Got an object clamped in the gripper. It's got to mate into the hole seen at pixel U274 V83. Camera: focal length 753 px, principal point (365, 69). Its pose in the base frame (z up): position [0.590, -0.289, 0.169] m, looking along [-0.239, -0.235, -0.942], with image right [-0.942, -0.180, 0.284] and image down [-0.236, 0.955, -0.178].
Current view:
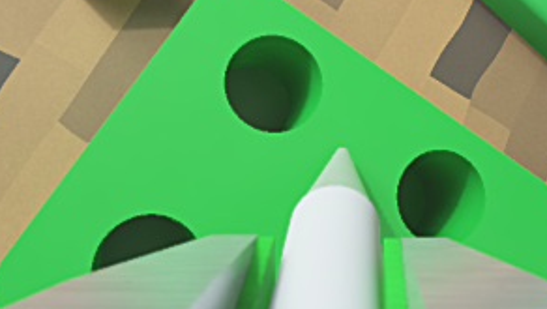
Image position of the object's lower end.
(342, 153)
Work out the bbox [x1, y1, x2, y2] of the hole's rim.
[224, 34, 322, 132]
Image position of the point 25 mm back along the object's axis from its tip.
(337, 205)
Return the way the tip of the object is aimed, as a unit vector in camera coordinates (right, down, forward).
[0.00, -0.19, 0.98]
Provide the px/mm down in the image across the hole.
5.4
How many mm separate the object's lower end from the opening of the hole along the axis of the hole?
Hard to tell when looking along the axis: about 0 to 14 mm. A look from the side would help.
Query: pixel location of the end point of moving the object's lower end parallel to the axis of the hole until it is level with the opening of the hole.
(338, 154)
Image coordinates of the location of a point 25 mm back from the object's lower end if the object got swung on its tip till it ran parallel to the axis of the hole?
(385, 141)
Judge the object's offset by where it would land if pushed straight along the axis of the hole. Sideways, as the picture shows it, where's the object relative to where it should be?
Too far right
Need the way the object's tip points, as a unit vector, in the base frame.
[-0.19, -0.42, -0.89]
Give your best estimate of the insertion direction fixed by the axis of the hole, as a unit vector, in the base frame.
[0.00, 0.00, -1.00]
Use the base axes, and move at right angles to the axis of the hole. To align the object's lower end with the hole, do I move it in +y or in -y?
-y
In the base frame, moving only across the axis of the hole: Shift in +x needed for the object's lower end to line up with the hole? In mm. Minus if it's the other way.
+14.3
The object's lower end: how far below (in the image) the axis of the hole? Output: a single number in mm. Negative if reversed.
+12.7
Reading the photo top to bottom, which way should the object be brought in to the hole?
Toward the top
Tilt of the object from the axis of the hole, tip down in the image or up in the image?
Up
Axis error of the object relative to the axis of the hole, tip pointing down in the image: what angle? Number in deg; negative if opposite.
-22
